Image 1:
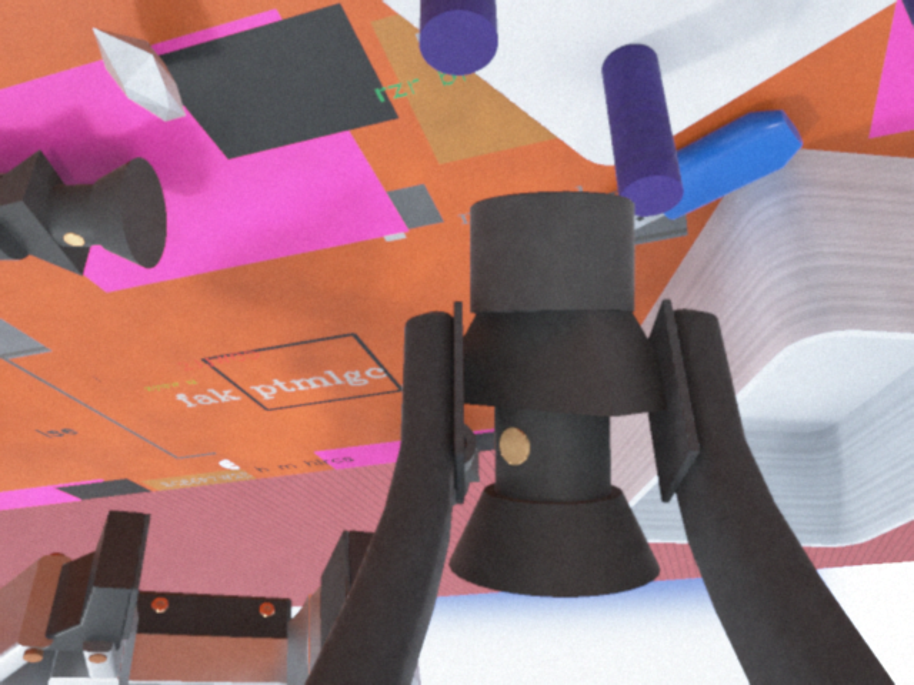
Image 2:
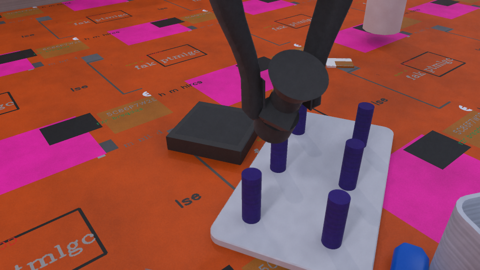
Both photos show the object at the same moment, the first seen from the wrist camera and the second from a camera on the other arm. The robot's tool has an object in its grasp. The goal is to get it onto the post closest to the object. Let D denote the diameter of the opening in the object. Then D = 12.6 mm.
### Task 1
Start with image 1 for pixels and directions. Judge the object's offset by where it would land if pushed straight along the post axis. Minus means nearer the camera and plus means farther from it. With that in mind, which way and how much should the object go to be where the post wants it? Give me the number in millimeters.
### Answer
-1.6 mm

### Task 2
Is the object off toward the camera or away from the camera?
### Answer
away from the camera

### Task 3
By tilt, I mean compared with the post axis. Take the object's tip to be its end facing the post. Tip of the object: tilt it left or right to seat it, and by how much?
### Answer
Left by 2°

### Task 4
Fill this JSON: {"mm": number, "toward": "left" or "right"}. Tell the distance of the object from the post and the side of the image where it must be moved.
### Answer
{"mm": 11.6, "toward": "left"}

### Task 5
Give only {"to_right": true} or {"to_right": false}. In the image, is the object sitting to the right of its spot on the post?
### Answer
{"to_right": true}

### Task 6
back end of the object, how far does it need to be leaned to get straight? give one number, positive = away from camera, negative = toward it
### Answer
-30°
